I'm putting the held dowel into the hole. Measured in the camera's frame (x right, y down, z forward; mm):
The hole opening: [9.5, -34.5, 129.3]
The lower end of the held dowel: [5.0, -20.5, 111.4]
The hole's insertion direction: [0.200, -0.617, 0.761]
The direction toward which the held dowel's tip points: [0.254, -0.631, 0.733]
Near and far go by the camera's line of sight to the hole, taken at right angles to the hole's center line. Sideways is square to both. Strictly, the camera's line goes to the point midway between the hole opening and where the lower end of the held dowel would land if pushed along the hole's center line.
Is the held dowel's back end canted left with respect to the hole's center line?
Yes

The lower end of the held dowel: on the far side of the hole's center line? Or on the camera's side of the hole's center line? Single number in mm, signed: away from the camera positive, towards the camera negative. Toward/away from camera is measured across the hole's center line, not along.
-0.5

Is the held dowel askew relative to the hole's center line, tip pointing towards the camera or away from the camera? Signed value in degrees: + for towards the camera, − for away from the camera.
+2
